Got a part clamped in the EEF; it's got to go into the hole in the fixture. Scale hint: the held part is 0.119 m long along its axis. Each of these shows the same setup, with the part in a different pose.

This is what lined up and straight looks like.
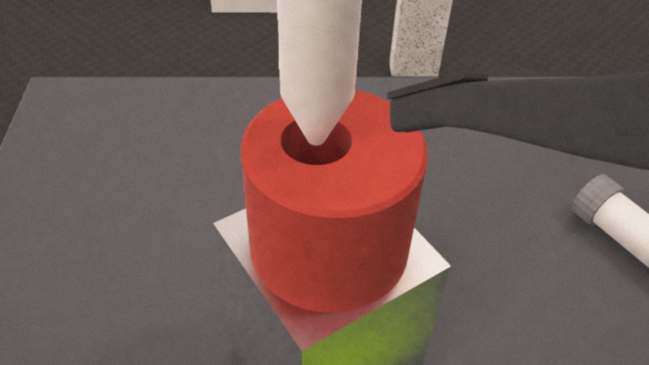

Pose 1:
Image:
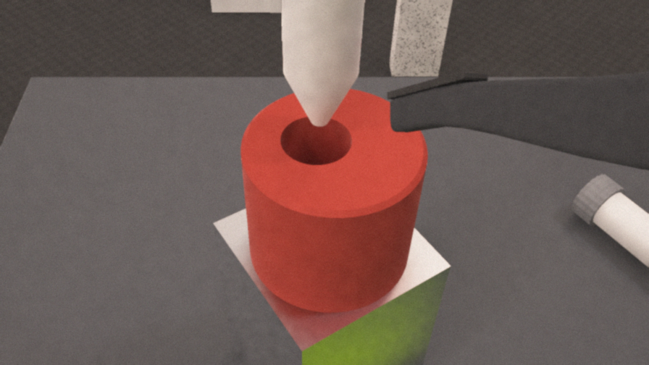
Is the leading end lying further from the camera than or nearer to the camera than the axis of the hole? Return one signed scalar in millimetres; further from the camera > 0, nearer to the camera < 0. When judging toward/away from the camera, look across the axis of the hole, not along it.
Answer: 2
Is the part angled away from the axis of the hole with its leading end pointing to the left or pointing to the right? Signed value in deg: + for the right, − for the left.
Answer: 0
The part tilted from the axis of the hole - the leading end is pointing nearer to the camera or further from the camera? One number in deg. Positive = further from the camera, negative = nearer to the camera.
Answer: 0

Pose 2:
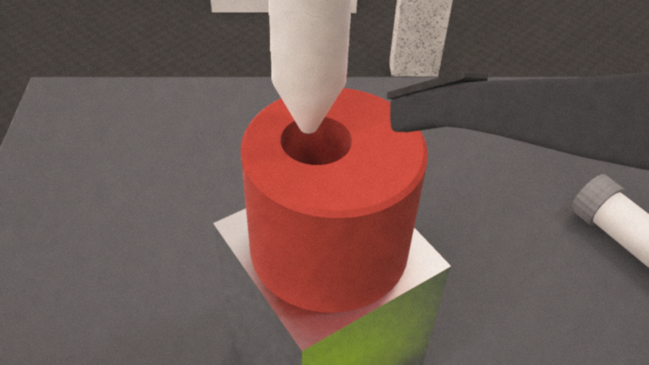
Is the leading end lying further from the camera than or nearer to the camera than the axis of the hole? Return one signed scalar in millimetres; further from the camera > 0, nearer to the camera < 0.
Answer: 3
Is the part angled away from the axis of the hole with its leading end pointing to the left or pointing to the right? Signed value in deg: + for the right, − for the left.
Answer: 0
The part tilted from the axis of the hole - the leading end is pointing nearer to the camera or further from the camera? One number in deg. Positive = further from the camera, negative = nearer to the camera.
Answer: 0

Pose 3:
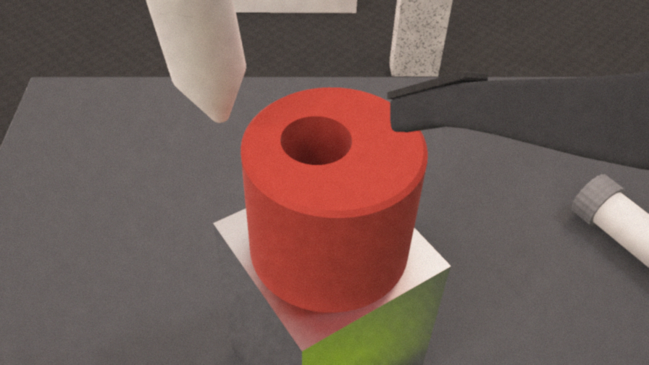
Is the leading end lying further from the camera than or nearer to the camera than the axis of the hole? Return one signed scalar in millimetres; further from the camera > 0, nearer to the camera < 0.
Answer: 9
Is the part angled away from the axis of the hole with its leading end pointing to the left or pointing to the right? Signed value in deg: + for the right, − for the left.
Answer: 5
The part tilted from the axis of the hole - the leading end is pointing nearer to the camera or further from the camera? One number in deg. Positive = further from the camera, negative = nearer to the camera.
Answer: 5

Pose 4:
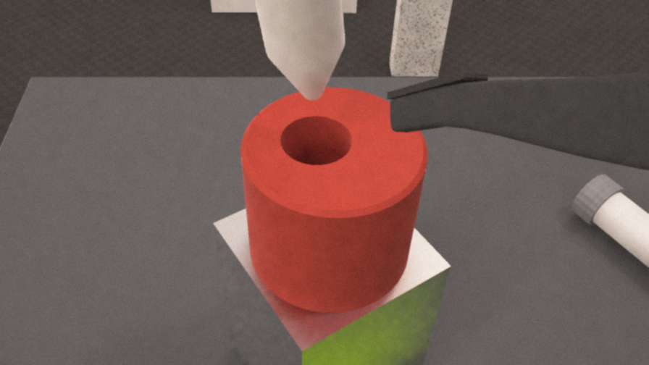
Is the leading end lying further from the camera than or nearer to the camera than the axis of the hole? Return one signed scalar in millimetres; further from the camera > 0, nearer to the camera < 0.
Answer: 2
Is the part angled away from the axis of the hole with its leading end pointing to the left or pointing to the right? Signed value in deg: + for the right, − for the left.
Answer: 7
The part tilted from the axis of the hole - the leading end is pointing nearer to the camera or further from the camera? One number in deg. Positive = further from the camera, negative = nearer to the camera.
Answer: 7

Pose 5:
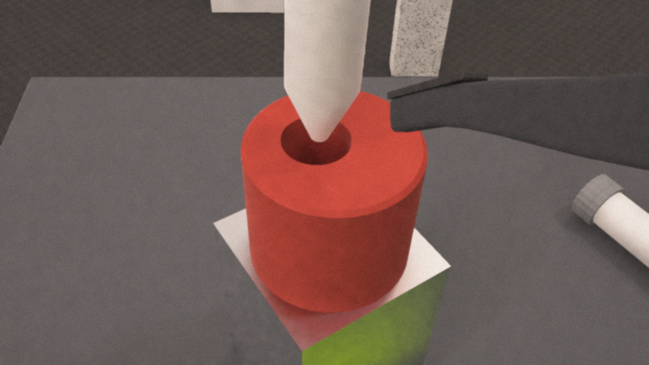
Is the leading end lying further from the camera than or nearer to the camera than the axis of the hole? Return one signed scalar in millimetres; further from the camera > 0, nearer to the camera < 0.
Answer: -4
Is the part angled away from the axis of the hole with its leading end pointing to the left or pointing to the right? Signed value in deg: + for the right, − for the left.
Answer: -1
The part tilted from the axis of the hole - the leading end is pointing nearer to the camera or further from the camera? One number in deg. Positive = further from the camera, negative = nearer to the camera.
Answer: -1

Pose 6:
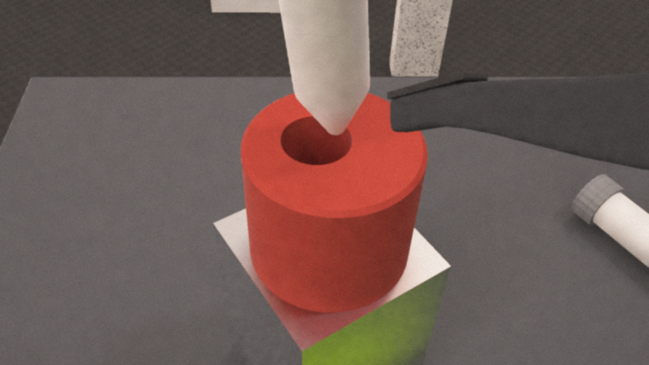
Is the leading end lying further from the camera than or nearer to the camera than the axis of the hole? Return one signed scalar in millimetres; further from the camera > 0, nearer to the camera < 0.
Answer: 0
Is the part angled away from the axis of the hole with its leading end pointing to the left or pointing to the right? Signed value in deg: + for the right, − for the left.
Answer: 6
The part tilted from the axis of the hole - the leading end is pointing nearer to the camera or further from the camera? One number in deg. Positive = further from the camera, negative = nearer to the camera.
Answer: 8

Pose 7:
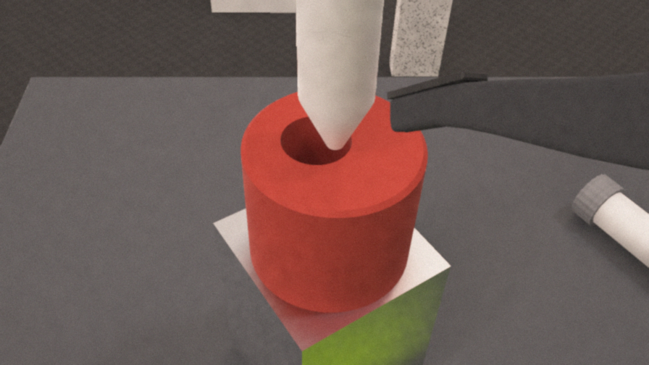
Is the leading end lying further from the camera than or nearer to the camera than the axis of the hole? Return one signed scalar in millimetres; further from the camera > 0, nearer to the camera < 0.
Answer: -5
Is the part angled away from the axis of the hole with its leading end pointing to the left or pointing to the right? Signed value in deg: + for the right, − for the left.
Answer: 1
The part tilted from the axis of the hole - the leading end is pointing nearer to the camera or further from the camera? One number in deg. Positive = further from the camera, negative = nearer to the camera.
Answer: 1
